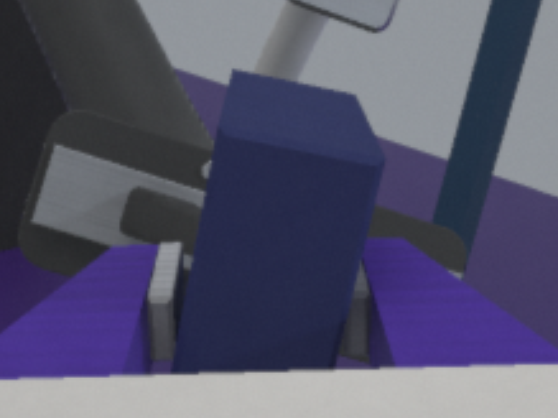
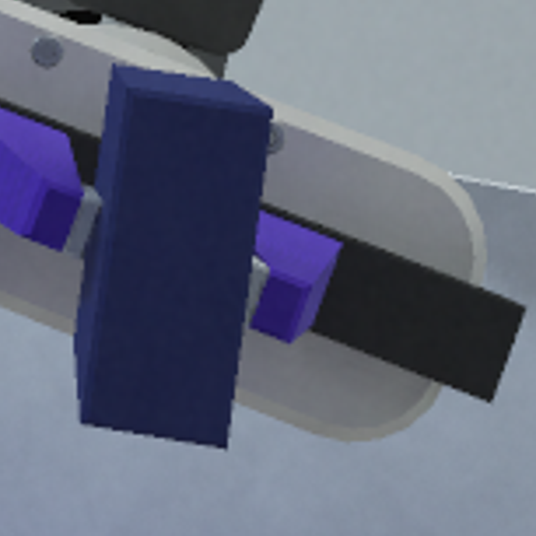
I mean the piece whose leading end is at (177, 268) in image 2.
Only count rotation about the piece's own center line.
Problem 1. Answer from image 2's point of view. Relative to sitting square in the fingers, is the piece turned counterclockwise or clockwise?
counterclockwise

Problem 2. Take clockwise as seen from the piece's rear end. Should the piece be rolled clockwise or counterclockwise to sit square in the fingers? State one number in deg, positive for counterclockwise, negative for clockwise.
13

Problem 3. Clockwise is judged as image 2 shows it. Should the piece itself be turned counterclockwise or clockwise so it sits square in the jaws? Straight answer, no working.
clockwise

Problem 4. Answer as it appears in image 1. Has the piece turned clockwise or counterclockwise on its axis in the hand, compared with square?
clockwise
